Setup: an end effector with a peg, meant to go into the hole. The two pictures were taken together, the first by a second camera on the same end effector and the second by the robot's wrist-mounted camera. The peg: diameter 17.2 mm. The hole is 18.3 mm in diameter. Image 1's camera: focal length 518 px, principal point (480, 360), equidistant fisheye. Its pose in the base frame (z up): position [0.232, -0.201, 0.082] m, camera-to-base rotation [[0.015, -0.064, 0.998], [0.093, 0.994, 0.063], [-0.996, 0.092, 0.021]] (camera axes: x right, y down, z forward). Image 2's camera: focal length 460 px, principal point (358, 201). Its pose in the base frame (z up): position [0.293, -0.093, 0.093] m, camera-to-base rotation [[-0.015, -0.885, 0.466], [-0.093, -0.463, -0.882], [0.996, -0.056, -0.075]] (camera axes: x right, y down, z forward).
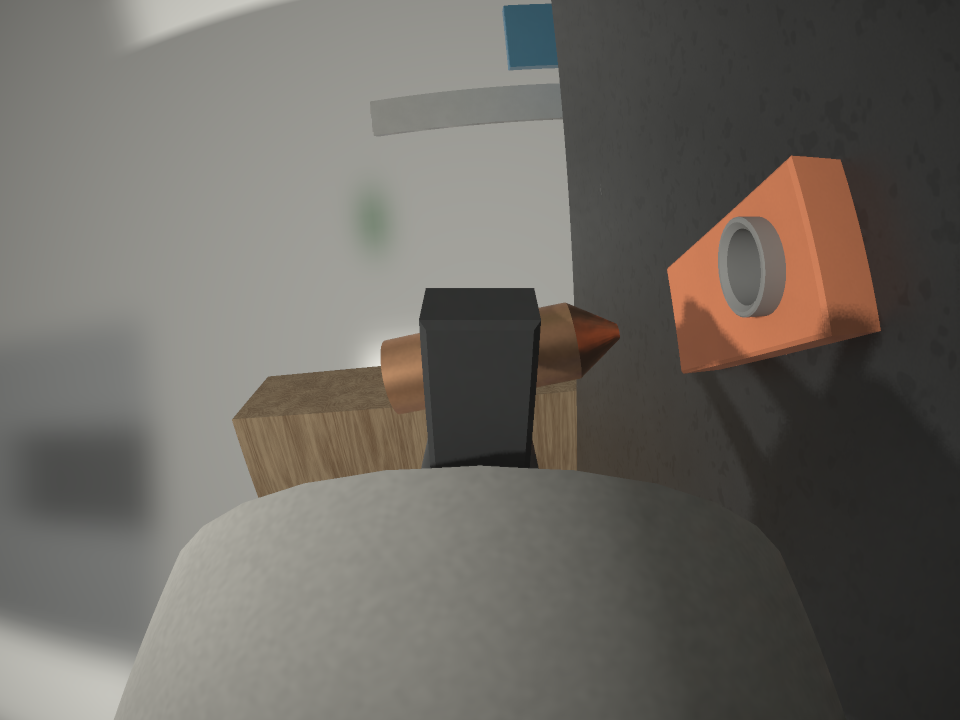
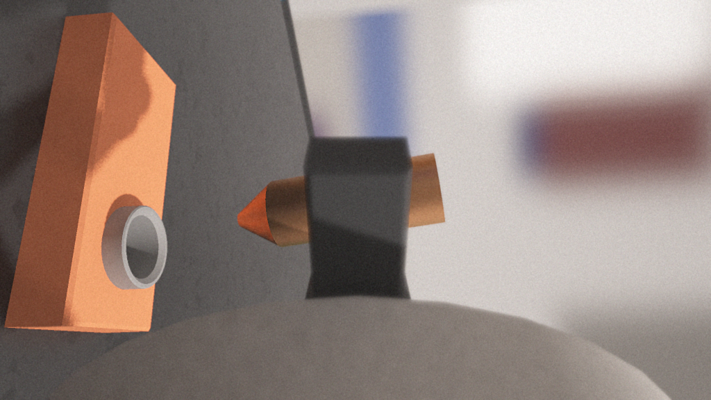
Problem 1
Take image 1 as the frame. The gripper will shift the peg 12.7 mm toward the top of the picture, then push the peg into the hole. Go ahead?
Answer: Not yet. Swing the peg's tail end 6.6° toward the top of the picture and 3.2° to the near side, pivoting on its tip. Then make that move, and push it straight in.
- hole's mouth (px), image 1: (738, 267)
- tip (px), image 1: (617, 331)
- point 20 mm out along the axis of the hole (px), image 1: (661, 271)
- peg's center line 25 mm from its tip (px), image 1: (507, 353)
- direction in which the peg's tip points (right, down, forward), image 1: [0.98, -0.20, -0.09]
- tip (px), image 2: (240, 220)
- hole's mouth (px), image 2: (147, 246)
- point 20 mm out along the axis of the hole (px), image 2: (214, 243)
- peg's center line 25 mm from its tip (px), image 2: (333, 204)
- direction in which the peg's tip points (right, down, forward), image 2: [-0.98, 0.16, 0.15]
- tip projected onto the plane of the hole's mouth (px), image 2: (124, 226)
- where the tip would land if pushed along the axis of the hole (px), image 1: (742, 320)
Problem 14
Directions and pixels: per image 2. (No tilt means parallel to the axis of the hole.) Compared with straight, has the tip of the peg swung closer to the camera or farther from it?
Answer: farther
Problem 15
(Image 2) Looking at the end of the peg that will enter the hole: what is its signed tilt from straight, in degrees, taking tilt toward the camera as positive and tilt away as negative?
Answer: -4.5°
